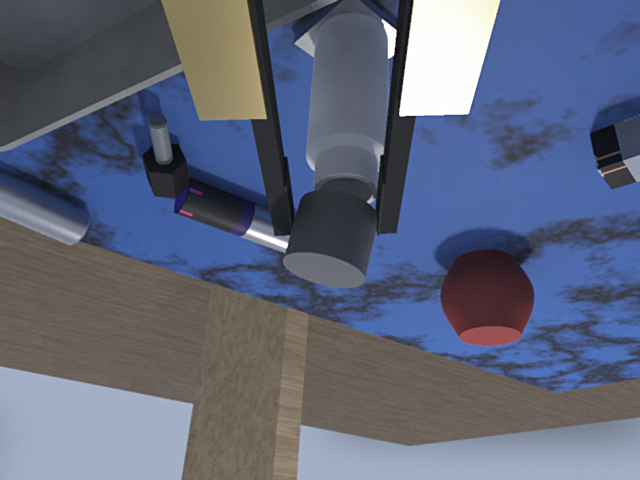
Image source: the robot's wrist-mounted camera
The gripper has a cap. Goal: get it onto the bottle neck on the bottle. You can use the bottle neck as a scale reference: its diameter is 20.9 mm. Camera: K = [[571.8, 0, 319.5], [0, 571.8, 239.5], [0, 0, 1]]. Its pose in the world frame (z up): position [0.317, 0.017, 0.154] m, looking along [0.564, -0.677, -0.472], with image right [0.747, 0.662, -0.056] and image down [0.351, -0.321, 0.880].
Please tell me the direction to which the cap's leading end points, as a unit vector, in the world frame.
[0.09, 0.17, -0.98]
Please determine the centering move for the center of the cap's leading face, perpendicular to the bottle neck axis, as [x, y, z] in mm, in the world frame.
[0.0, 2.6, 0.0]
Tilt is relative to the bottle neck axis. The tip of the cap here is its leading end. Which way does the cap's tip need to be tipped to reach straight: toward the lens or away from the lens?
Away from the lens, by 4°.
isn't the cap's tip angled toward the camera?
yes
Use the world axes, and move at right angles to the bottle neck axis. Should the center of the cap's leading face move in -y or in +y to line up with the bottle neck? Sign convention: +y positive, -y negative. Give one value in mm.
2.6
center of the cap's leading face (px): [339, 210]
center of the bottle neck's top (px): [345, 192]
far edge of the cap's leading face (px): [339, 227]
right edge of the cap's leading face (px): [378, 218]
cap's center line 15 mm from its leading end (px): [328, 252]
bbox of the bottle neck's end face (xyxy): [314, 174, 376, 208]
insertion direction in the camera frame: [0.06, -0.88, 0.47]
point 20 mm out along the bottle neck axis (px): [343, 248]
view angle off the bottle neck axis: 57 degrees
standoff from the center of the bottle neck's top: 5.5 mm
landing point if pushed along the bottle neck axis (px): [339, 195]
